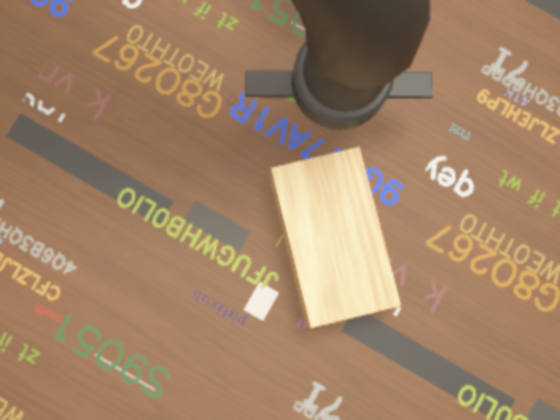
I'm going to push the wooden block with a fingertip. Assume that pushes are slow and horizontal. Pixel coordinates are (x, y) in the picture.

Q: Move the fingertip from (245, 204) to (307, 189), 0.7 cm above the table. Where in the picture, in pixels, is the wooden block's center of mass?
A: (331, 238)

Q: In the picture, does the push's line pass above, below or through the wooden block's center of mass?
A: Above it

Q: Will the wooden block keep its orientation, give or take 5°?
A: No.
